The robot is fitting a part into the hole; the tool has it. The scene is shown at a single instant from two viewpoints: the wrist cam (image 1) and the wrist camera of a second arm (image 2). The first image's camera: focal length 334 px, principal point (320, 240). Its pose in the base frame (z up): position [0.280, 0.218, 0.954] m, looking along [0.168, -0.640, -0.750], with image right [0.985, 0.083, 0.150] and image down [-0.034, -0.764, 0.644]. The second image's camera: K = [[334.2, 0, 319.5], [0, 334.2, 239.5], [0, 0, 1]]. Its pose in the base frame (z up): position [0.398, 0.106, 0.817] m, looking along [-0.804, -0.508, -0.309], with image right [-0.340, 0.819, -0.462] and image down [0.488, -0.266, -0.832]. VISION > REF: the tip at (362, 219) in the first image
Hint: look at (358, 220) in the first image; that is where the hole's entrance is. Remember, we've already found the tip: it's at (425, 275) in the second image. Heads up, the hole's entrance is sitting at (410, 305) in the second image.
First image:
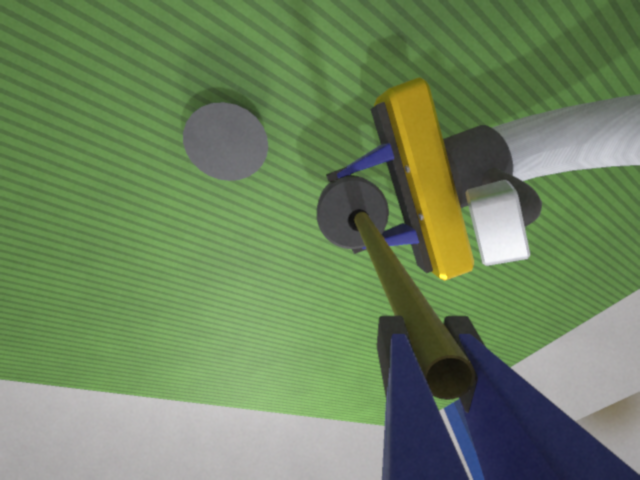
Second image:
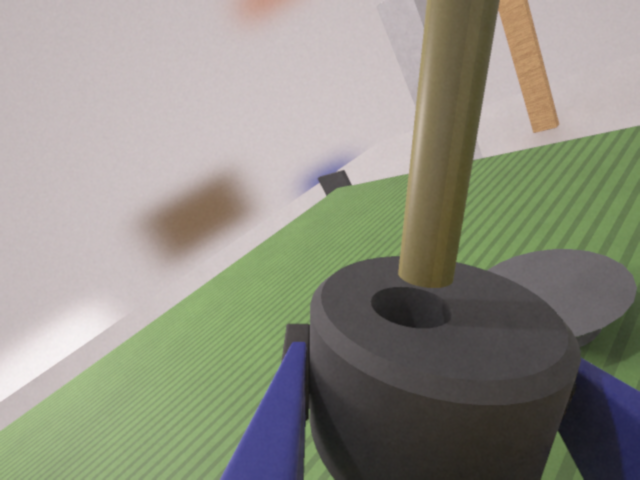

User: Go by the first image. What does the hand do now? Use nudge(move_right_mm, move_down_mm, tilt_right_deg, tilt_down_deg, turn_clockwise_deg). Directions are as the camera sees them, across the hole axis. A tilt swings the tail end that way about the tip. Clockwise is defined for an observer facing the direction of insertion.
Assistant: nudge(-1.3, 2.0, 0, 0, 0)

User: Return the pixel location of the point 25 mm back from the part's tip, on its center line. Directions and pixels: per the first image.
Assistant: (366, 227)

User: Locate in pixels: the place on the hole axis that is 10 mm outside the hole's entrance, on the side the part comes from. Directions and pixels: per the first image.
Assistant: (360, 223)

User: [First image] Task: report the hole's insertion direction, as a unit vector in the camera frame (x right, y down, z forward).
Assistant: [0.02, -0.24, 0.97]

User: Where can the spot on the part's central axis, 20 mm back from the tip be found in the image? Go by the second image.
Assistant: (440, 165)

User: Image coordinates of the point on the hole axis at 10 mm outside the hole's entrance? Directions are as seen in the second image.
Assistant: (416, 258)

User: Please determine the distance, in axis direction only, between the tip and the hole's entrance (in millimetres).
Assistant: 7.4

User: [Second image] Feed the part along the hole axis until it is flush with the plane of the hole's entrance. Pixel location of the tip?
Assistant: (420, 310)

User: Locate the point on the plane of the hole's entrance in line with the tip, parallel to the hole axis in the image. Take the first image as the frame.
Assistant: (360, 217)

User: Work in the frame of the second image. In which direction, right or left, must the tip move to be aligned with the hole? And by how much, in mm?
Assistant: 2.0 mm left

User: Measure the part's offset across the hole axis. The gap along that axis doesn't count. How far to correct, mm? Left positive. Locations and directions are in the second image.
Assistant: 2.0 mm
